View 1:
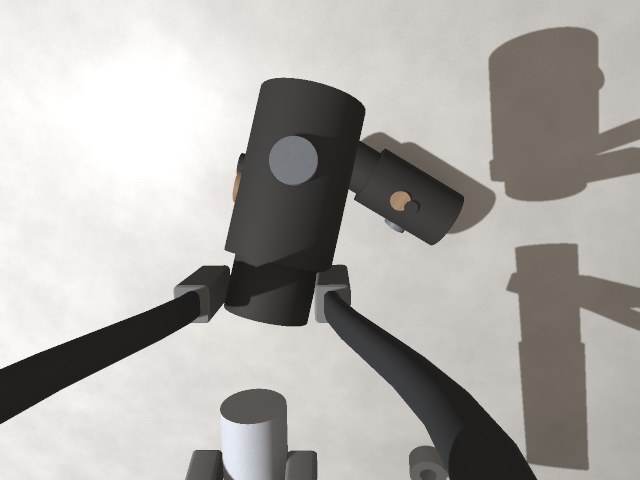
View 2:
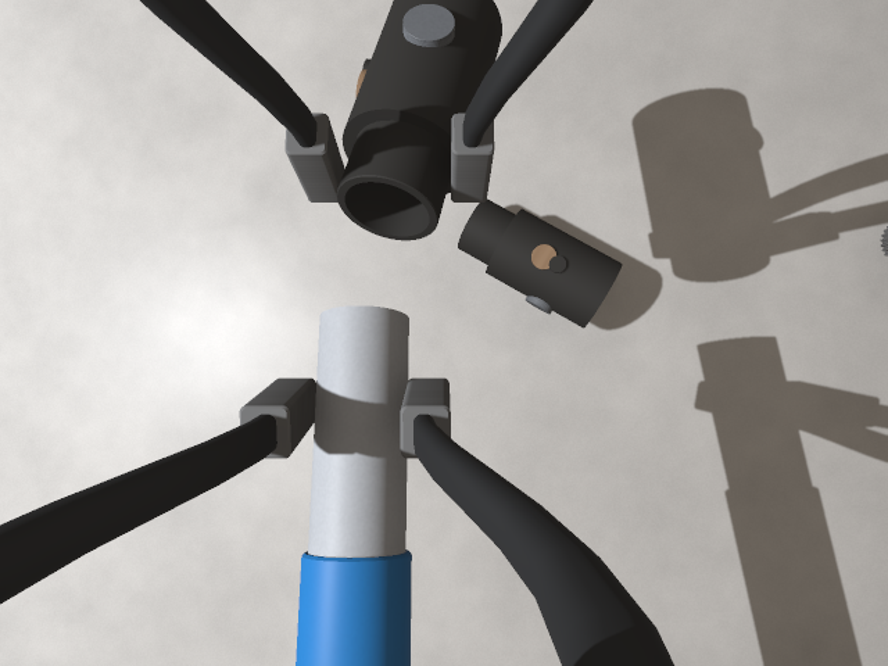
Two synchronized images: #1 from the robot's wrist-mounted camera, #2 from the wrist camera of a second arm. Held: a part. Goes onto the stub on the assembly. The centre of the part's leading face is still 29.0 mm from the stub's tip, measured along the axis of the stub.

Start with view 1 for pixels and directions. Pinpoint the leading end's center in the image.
(265, 314)
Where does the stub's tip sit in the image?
(253, 405)
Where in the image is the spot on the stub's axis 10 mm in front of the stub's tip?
(252, 375)
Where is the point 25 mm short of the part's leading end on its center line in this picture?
(283, 237)
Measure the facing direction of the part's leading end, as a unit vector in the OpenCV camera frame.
[-0.22, 0.98, -0.01]
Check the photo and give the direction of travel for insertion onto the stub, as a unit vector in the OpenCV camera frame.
[0.01, 0.99, 0.16]
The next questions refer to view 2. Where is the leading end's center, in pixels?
(387, 210)
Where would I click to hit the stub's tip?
(365, 318)
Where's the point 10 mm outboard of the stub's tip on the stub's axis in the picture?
(366, 278)
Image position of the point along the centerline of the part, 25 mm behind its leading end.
(411, 136)
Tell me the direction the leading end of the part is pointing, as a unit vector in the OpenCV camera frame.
[-0.22, 0.89, -0.40]
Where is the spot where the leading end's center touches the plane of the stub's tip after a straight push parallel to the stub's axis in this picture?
(384, 321)
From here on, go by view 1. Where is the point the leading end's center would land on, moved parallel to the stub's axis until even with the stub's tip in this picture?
(268, 400)
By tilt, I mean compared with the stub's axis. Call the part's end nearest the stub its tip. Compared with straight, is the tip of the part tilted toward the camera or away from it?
The tip is tilted 8° toward the camera.
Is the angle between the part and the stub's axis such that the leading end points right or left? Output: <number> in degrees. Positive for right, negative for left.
-14
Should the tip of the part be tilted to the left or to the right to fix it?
The tip should be tilted to the right.
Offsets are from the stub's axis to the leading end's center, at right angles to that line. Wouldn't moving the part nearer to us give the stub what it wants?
Yes
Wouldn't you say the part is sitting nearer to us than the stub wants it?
No
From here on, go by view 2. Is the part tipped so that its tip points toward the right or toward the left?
Its tip points toward the left.
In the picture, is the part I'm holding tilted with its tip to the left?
Yes
